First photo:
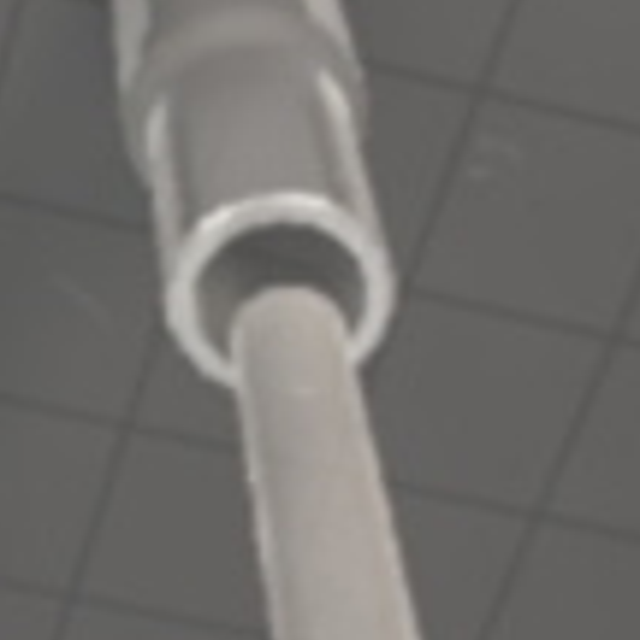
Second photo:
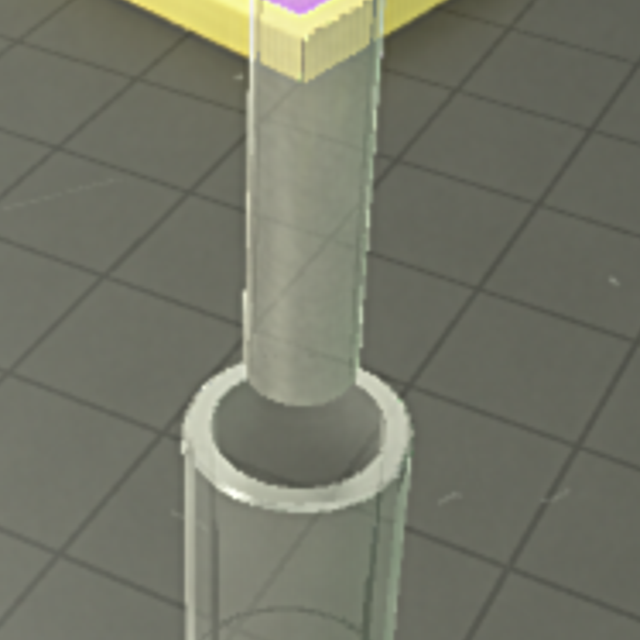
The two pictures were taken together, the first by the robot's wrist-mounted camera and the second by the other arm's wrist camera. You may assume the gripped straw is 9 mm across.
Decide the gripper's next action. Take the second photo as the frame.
It's lined up and straight, so slide it straight in.
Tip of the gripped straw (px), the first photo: (287, 336)
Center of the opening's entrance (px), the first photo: (279, 299)
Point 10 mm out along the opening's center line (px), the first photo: (291, 361)
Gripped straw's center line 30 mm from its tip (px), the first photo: (329, 556)
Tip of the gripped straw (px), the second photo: (301, 367)
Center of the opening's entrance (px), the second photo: (298, 425)
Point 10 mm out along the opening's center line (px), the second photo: (303, 329)
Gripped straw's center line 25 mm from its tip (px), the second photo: (313, 92)
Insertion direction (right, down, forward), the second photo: [-0.04, 0.78, 0.62]
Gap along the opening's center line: 6.2 mm
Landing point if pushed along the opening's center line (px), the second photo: (298, 425)
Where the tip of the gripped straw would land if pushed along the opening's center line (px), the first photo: (279, 299)
